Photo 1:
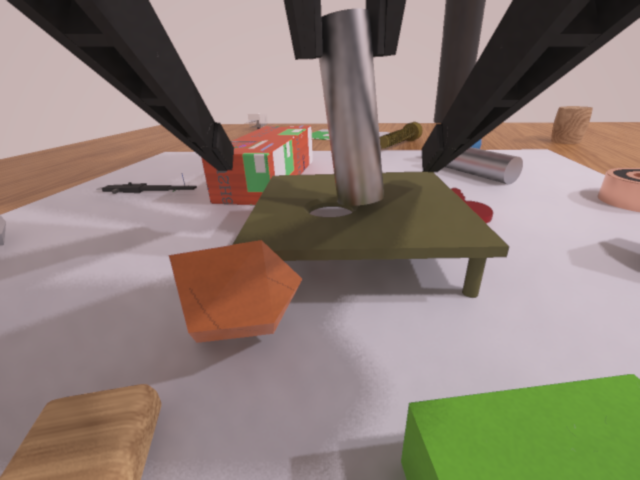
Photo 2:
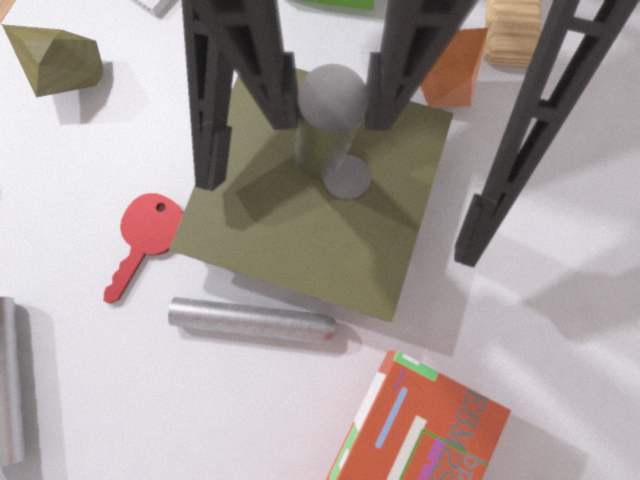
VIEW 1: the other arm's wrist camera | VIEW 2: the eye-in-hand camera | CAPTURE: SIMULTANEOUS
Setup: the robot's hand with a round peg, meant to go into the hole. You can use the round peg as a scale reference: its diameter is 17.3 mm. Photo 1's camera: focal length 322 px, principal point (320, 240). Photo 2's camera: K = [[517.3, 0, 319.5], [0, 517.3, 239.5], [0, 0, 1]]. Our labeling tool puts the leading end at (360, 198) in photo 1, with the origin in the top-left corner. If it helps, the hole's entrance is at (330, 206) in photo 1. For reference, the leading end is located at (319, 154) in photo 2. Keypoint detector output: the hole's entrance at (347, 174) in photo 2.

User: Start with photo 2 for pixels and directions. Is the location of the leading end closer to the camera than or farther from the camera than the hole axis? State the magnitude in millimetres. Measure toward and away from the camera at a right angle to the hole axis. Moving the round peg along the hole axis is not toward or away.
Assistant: 5.6 mm farther

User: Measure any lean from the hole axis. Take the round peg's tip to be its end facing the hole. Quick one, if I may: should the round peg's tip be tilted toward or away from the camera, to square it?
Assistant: Toward
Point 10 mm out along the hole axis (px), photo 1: (330, 181)
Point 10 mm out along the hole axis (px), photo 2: (348, 164)
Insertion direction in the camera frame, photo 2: [0.02, 0.21, 0.98]
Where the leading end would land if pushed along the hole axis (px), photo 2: (319, 158)
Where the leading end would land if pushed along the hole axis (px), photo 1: (360, 208)

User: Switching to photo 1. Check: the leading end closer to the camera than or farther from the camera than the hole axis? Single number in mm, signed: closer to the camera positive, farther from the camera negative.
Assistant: 2.1

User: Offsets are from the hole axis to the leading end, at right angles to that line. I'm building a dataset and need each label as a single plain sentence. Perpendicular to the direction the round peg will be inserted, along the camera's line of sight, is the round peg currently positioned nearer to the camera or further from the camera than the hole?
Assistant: It is positioned nearer to the camera.

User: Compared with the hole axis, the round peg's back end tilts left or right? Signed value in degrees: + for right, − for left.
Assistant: -6.8

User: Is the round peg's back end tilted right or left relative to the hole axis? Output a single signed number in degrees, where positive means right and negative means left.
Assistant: -6.8
